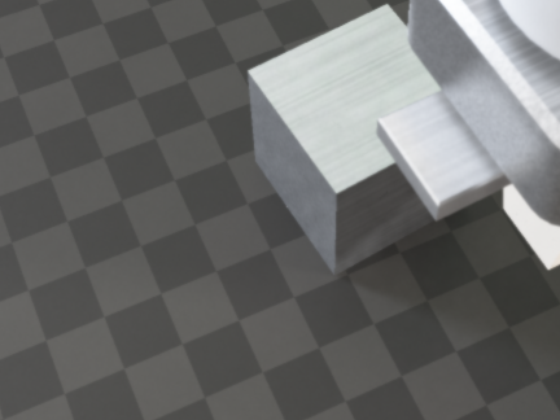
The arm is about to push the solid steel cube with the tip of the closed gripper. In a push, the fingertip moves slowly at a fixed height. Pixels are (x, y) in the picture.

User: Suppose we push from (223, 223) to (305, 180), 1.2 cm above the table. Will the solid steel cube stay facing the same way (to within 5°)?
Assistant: Yes
